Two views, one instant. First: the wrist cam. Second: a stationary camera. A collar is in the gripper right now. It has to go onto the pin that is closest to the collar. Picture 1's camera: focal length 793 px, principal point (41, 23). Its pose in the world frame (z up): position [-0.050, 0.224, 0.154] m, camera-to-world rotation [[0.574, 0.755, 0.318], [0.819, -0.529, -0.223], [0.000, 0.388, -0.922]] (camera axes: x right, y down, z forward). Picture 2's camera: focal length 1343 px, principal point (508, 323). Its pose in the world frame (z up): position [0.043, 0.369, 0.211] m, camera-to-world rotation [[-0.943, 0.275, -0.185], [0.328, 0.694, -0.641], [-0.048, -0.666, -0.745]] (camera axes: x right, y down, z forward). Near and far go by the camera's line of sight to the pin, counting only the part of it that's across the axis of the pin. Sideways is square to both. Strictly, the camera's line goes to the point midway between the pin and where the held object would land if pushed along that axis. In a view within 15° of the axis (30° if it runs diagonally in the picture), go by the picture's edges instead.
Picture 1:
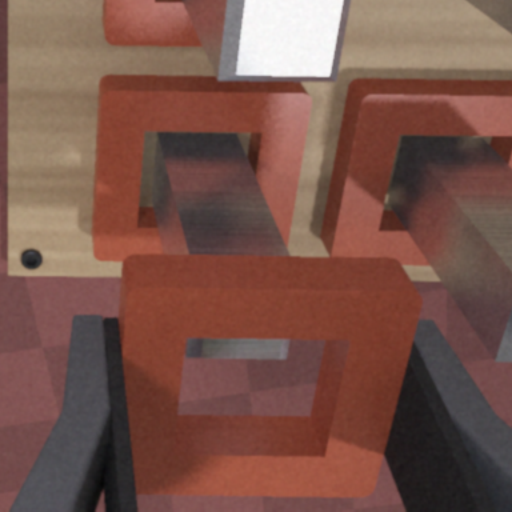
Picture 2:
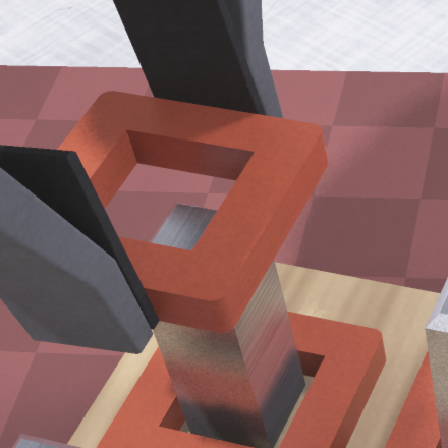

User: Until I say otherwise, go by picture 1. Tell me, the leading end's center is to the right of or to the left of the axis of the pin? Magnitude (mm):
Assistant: 1.3 mm left

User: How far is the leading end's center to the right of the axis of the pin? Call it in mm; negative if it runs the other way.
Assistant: -1.3

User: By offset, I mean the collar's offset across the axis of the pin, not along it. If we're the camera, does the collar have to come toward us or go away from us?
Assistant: toward us

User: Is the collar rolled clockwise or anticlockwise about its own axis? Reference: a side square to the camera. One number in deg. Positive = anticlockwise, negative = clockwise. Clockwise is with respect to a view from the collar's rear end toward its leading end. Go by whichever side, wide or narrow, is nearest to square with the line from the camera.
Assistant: -19
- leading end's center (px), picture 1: (246, 360)
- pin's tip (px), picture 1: (244, 328)
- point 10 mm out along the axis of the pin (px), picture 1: (260, 377)
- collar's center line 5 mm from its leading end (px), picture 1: (254, 385)
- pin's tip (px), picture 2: (195, 235)
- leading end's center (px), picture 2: (168, 221)
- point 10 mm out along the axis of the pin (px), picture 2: (181, 191)
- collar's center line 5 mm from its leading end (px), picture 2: (161, 199)
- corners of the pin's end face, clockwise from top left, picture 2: (177, 203), (246, 215), (213, 268), (143, 255)
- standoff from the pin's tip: 2.5 mm
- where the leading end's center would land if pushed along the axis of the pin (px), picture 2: (171, 231)
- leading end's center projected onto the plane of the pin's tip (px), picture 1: (242, 348)

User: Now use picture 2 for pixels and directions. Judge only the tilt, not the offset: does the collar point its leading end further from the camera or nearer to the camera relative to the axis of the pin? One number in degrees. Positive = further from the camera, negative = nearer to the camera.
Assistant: 0
